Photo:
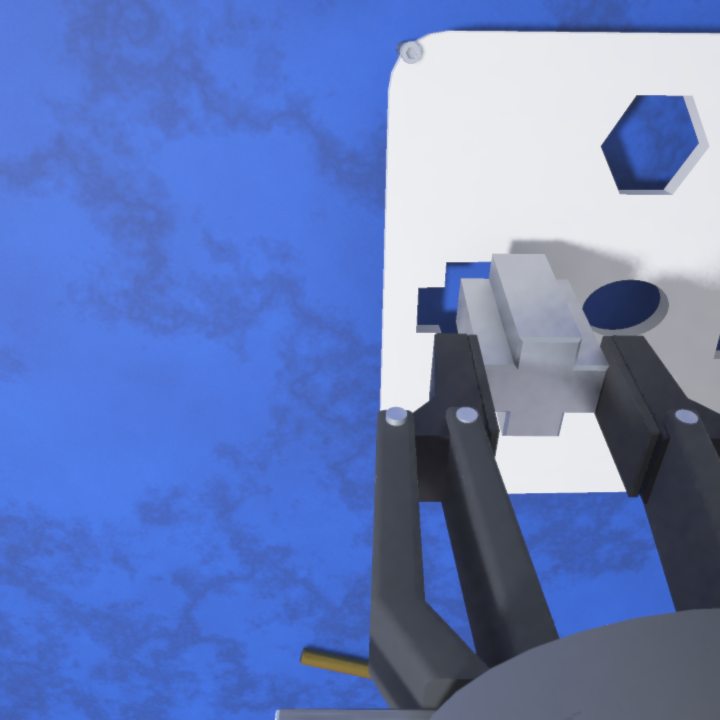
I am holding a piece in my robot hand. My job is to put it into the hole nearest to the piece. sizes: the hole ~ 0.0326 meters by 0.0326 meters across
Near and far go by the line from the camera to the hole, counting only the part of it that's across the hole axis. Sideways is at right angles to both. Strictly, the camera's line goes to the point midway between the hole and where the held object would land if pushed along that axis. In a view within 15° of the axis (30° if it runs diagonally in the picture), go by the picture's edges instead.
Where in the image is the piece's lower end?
[510, 299]

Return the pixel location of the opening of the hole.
[467, 310]

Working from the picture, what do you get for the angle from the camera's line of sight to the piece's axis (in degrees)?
33 degrees

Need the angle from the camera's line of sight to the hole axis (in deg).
24 degrees

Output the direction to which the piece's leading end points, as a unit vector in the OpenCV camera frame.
[0.00, -0.58, 0.81]

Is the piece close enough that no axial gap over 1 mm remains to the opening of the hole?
no

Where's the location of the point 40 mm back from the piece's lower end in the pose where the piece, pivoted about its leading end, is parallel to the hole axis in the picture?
[546, 355]

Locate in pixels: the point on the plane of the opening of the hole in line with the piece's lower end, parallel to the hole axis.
[502, 287]

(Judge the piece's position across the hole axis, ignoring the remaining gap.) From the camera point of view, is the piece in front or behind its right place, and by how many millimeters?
In front, 0.8 mm

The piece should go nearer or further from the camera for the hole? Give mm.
Further, 0.8 mm.

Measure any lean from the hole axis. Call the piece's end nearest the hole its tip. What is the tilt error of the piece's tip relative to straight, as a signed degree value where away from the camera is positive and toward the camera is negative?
-7°

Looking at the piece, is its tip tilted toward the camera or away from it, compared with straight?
toward

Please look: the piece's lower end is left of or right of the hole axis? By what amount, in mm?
right, 13.3 mm

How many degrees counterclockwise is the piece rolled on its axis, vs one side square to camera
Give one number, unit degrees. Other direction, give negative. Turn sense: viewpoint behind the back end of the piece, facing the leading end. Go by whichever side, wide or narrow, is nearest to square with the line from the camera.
-23

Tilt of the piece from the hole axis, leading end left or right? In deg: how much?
right, 7 degrees

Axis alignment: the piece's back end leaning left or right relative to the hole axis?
left
